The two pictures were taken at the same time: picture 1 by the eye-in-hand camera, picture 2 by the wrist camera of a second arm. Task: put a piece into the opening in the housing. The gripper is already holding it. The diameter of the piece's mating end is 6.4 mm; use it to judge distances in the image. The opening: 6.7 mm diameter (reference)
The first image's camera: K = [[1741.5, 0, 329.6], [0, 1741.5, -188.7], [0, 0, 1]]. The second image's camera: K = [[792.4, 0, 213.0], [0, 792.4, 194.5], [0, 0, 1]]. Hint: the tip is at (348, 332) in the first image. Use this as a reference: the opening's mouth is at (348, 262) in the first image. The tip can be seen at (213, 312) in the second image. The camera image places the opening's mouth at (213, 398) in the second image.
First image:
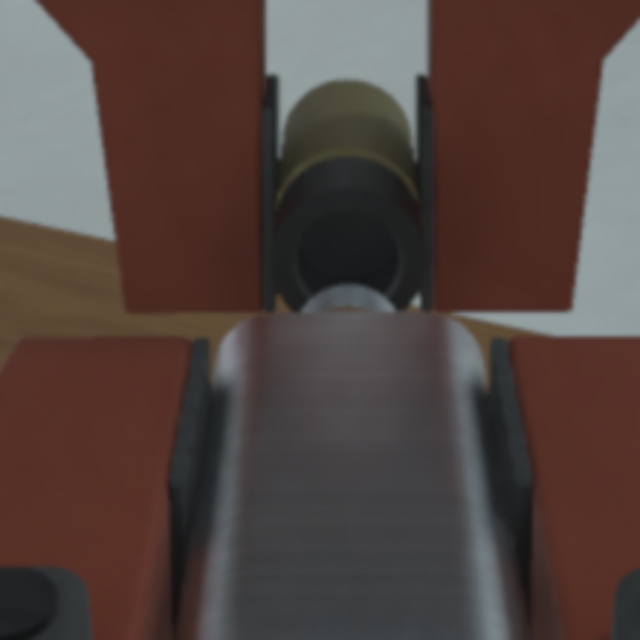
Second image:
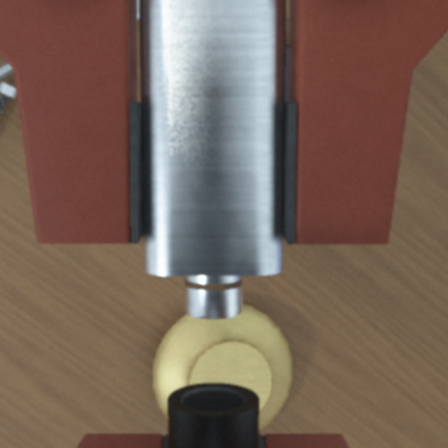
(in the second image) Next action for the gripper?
It's lined up and straight, so guide it straight in.
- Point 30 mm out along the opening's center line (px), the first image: (350, 521)
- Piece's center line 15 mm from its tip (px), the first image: (350, 465)
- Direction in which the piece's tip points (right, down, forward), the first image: [0.00, -0.17, 0.99]
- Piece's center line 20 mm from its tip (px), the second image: (212, 130)
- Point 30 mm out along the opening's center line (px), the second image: (213, 128)
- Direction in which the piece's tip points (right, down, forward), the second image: [0.00, 0.99, 0.11]
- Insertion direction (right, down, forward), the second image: [0.00, 0.99, 0.11]
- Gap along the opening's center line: 10 mm
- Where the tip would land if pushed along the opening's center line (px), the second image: (213, 398)
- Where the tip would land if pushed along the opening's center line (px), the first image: (348, 263)
